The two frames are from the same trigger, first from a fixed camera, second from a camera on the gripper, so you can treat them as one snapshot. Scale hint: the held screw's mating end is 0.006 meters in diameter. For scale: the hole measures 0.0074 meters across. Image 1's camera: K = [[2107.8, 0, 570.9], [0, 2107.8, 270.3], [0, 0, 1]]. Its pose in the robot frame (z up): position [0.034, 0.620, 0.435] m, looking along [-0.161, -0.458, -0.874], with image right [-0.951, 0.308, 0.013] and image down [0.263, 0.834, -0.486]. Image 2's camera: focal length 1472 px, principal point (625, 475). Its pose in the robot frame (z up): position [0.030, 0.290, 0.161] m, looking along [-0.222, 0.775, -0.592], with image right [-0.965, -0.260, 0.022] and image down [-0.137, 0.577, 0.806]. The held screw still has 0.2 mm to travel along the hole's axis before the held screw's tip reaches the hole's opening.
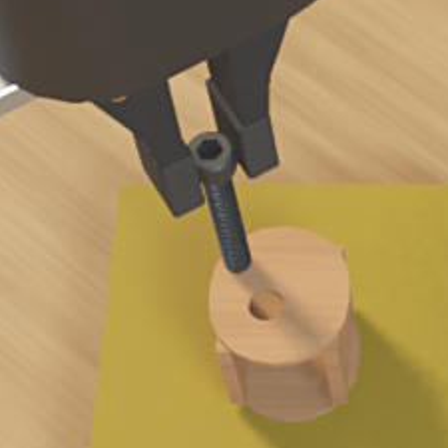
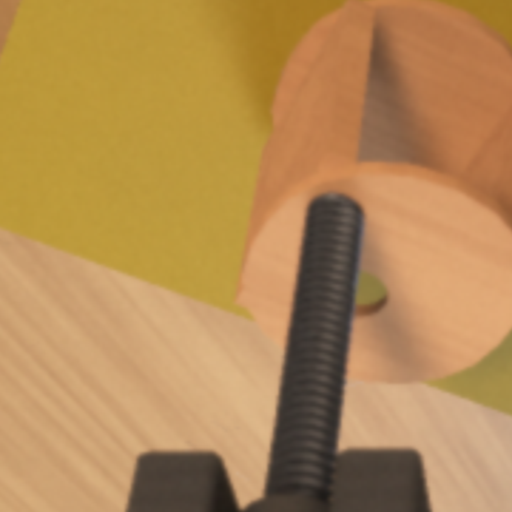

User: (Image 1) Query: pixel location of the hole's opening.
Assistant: (265, 304)

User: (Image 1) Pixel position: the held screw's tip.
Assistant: (238, 262)

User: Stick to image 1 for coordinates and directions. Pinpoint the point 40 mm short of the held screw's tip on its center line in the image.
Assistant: (211, 159)

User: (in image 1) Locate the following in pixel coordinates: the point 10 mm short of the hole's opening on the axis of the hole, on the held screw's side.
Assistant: (260, 281)

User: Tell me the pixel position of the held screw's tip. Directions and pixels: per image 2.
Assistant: (336, 212)

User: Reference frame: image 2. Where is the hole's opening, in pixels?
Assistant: (353, 293)

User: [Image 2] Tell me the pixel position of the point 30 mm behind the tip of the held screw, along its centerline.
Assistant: (303, 451)

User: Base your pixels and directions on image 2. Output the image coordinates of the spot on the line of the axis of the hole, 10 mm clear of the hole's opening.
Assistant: (345, 364)

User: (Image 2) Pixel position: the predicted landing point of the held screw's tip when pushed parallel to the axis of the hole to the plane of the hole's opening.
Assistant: (336, 211)

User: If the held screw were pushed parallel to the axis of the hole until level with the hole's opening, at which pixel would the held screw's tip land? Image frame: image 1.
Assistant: (238, 262)

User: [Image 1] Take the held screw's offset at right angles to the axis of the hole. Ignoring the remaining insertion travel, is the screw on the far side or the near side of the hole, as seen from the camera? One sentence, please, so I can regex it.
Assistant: It is on the far side.

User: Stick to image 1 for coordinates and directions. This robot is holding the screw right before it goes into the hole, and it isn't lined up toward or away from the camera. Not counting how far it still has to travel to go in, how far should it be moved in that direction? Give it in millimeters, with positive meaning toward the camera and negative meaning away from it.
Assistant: +11.4 mm

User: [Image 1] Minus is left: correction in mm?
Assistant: 3.4 mm

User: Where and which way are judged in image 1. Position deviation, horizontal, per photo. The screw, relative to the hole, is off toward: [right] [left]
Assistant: Left
